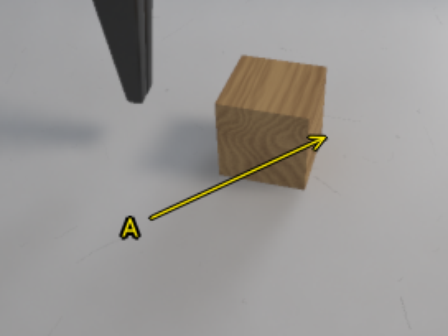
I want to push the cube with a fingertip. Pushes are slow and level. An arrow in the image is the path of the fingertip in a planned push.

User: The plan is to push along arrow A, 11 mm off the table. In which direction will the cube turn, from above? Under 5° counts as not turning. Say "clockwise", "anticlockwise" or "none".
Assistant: anticlockwise
